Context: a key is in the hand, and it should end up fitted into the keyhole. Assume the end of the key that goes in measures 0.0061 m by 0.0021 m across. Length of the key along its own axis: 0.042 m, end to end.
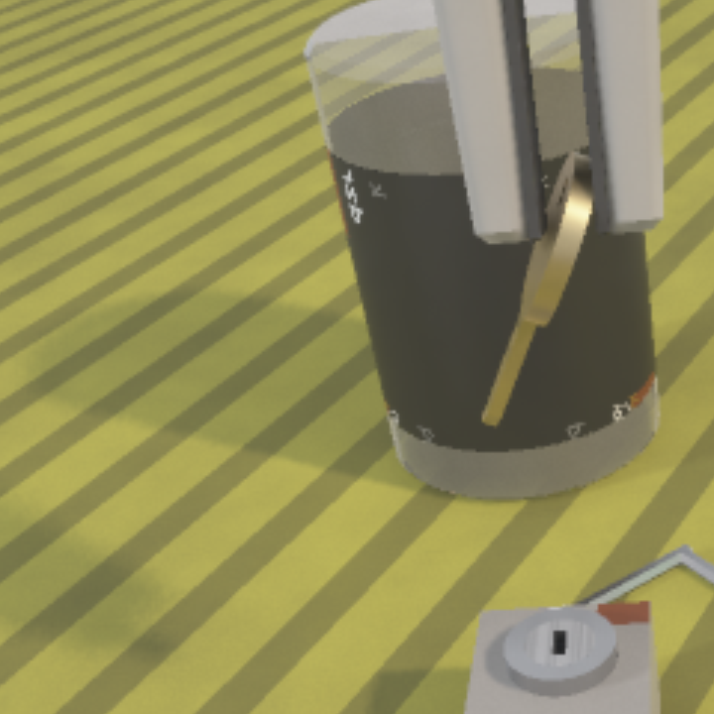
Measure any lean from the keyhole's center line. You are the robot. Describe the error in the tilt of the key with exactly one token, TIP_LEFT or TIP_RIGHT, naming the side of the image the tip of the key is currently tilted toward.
TIP_LEFT

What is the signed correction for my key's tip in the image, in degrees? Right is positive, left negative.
26°

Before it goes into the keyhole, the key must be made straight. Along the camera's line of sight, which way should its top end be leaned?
Away from the camera

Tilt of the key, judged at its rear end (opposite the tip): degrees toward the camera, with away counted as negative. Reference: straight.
6°

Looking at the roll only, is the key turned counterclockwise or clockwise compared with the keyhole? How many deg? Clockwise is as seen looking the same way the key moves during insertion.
Can't tell exactly from this view: somewhere between 14° clockwise and 16° counterclockwise. A closer look or another angle would help.
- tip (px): (489, 421)
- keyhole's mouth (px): (559, 642)
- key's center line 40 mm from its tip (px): (581, 176)
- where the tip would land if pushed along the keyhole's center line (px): (528, 645)
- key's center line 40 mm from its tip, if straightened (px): (442, 152)
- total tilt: 26°
